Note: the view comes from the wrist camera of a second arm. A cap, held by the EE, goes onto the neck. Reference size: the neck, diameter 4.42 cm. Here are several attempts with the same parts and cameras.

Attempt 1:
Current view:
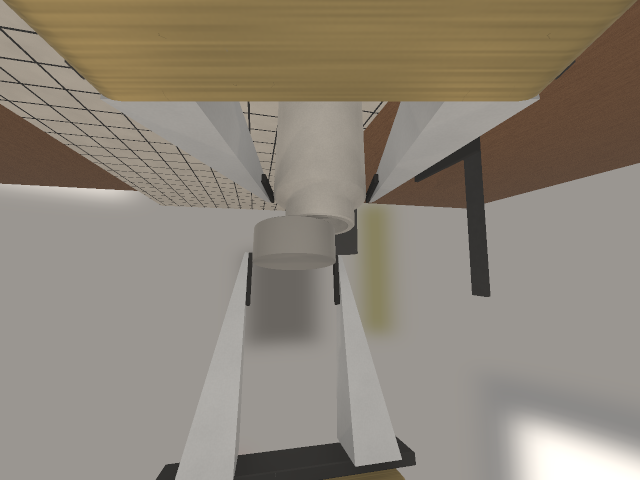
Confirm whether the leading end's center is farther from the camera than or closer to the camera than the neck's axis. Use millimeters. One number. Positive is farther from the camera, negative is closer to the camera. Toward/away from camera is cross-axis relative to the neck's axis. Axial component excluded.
-1.8
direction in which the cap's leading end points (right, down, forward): [-0.02, -0.96, 0.29]

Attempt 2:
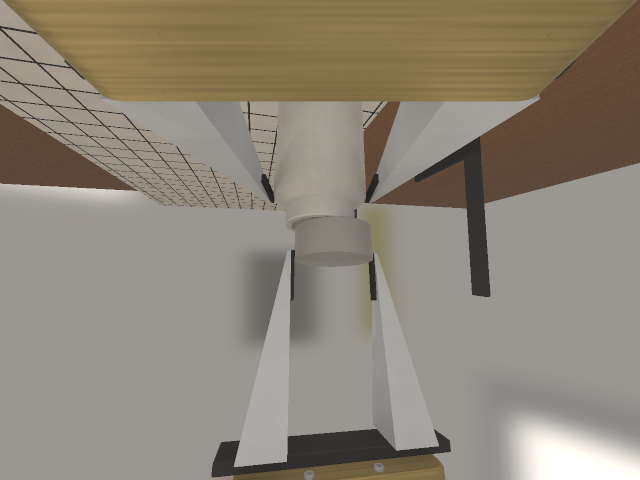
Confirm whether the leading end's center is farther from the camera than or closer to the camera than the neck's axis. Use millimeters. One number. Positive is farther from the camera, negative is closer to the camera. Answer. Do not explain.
5.1
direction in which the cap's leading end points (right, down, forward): [0.00, -0.96, 0.27]

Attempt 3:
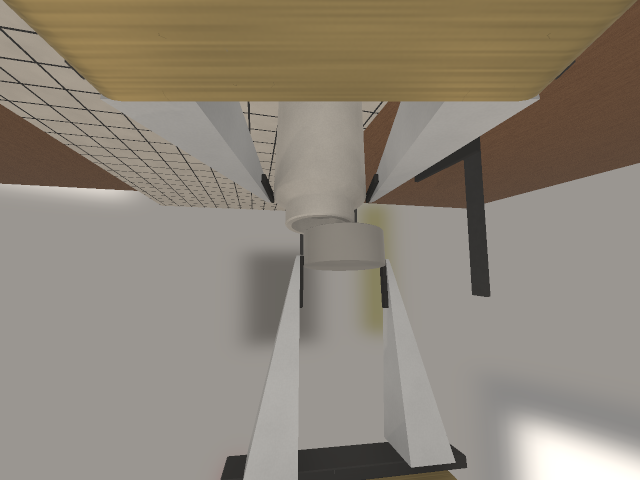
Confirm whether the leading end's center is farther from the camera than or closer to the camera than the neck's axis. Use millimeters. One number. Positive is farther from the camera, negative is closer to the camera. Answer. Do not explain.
-0.3
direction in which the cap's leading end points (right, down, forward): [0.00, -0.97, 0.23]

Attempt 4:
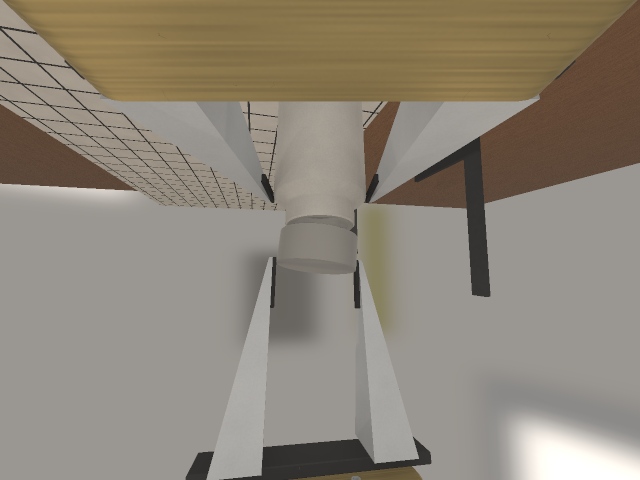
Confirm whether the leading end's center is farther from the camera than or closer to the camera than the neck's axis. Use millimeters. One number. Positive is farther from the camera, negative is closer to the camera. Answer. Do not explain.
3.4
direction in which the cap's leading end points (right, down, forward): [0.10, -0.96, 0.28]

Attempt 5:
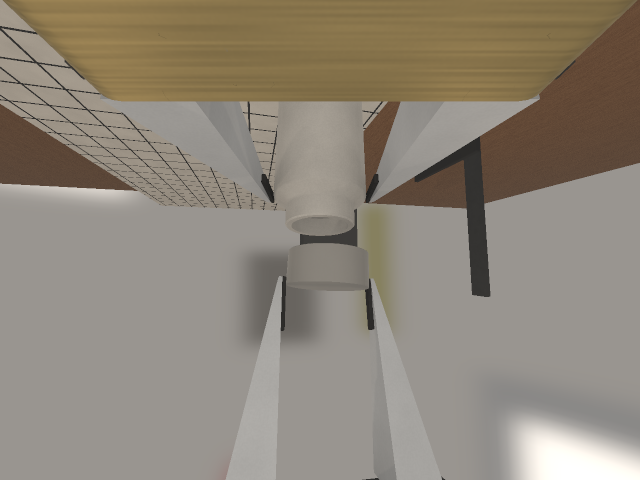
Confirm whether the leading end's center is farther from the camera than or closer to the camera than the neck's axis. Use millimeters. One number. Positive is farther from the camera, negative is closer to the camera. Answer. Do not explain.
1.1
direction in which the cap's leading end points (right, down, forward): [0.04, -0.96, 0.28]

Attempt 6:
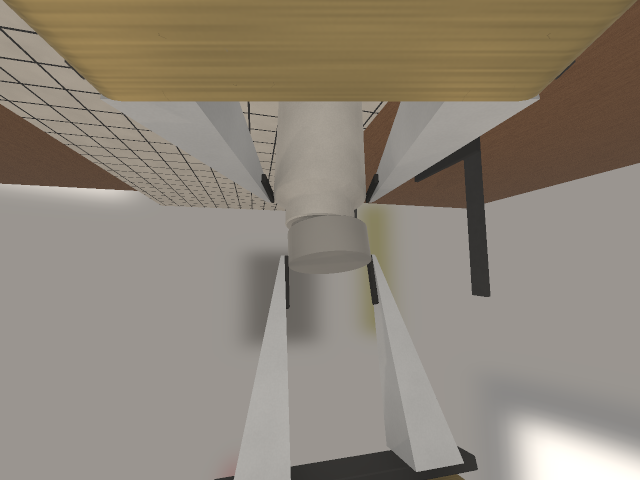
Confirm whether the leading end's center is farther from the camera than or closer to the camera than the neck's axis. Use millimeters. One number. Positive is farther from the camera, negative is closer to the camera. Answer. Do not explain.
-1.1
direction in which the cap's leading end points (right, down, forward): [-0.07, -0.93, 0.36]

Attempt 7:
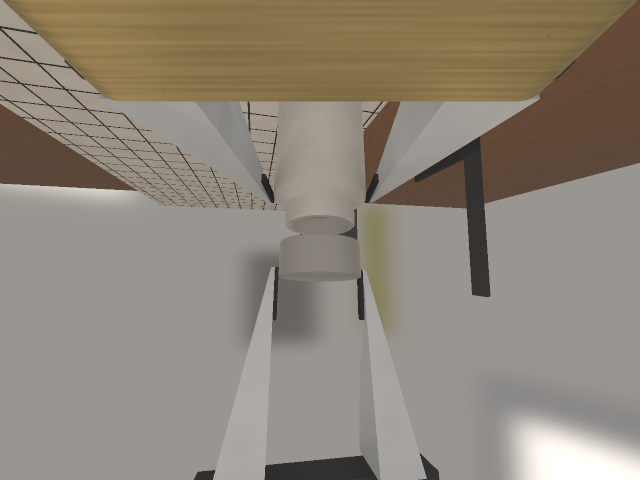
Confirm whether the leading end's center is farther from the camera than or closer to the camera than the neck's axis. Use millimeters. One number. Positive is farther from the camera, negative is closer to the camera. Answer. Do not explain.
0.0
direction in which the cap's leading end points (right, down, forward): [0.00, -0.97, 0.26]

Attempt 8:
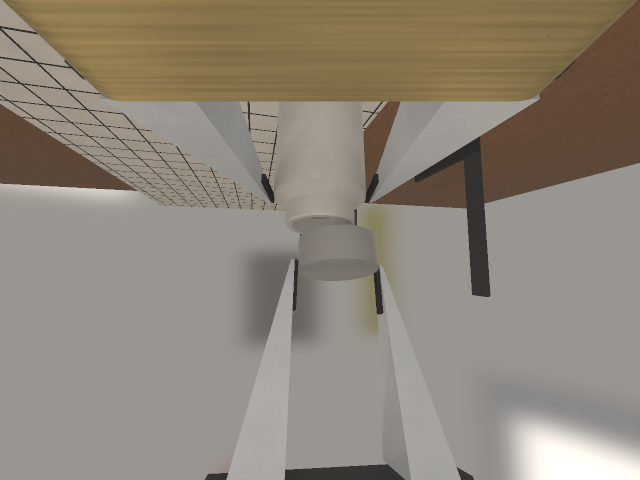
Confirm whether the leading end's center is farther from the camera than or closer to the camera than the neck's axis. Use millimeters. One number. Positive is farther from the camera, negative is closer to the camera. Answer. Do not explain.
6.2
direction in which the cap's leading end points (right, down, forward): [-0.02, -0.92, 0.39]
